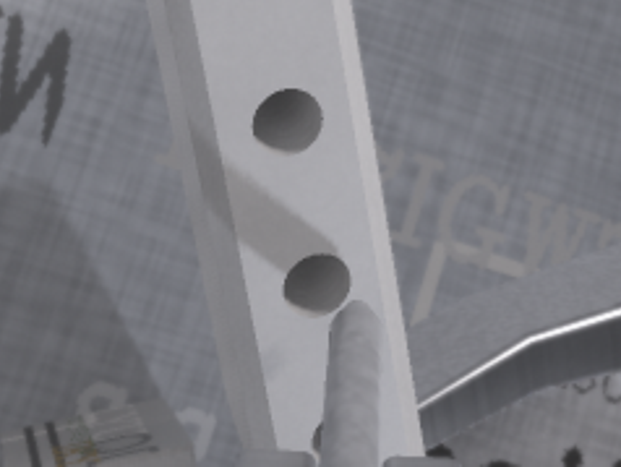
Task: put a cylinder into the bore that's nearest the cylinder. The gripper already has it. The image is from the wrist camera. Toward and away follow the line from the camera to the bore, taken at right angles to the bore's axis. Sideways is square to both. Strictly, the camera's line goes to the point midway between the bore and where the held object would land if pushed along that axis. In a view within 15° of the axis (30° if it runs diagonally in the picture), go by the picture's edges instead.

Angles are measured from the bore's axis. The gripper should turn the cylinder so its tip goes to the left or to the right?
So the tip goes to the left.
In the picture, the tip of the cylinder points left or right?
right
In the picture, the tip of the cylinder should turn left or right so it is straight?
left
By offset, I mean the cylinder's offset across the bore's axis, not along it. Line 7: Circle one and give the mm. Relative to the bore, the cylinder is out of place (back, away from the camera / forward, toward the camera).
Back, away from the camera, 2.8 mm
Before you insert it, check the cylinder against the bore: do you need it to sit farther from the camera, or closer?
Closer
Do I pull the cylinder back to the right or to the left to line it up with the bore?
left
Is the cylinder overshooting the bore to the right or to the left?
right
